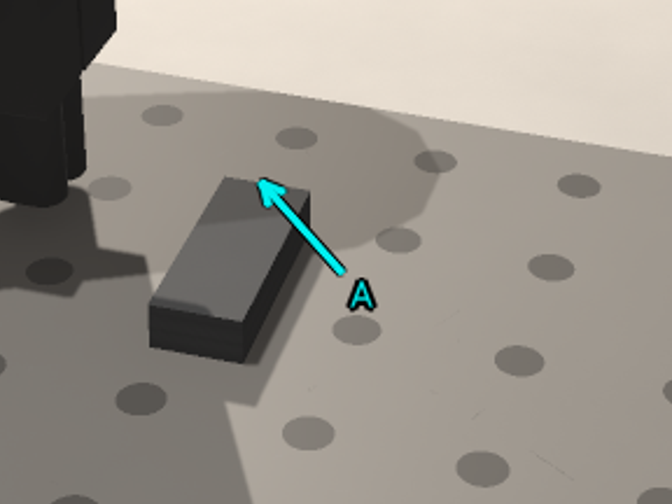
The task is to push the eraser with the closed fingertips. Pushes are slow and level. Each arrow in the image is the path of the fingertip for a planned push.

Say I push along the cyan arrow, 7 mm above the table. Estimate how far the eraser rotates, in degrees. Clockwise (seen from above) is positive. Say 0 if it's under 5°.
-30
